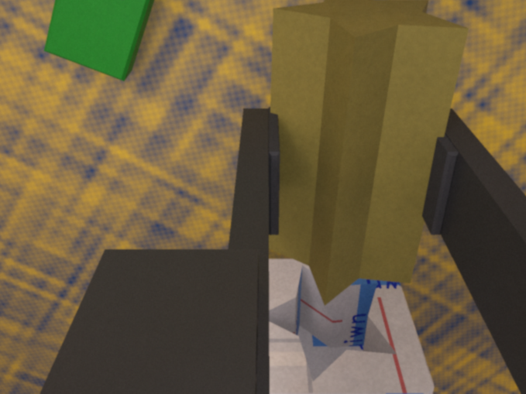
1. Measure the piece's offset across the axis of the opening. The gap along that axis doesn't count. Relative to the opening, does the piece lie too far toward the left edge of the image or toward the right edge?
It lies too far toward the right edge.
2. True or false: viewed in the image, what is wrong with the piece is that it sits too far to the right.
True
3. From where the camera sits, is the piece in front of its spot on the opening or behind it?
behind
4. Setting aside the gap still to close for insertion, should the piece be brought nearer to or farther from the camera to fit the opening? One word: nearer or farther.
nearer
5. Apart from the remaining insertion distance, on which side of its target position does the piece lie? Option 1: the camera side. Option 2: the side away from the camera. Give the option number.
2
